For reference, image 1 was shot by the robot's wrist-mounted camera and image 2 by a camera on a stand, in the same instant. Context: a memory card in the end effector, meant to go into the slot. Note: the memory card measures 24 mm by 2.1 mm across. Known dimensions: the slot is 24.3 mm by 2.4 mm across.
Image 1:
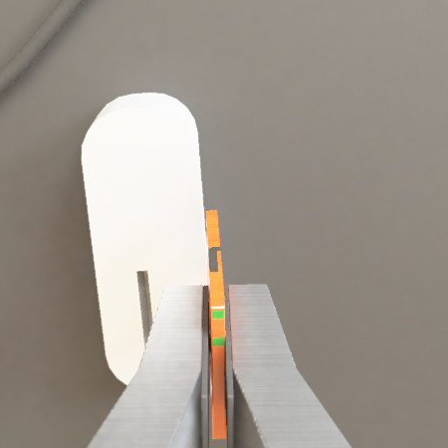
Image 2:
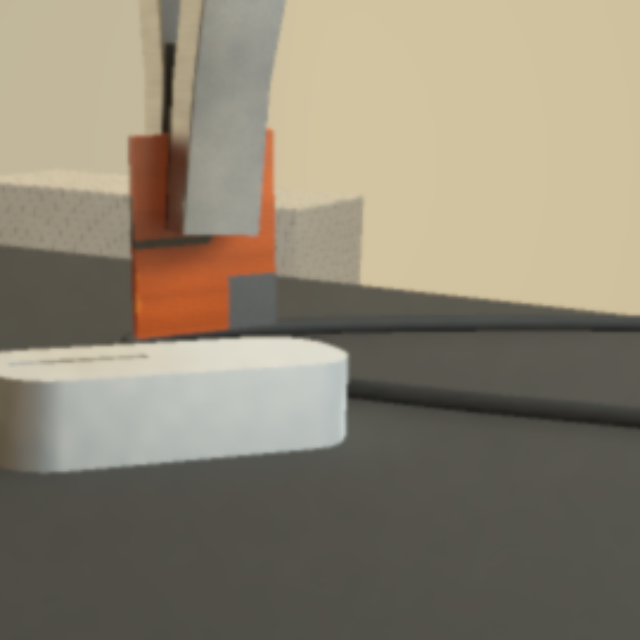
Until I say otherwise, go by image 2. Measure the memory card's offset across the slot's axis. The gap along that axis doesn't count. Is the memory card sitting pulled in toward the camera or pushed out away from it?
Pulled in toward the camera, 7 mm.
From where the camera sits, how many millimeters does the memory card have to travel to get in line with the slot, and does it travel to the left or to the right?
20 mm, to the left
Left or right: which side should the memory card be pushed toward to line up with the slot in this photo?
left
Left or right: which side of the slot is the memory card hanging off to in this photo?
right
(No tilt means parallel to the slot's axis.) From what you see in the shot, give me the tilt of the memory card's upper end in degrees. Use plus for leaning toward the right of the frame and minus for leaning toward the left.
-3.4°
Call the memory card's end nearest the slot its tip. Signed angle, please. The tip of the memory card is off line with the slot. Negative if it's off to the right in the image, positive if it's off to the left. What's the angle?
-3.4°
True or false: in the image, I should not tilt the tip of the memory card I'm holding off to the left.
False
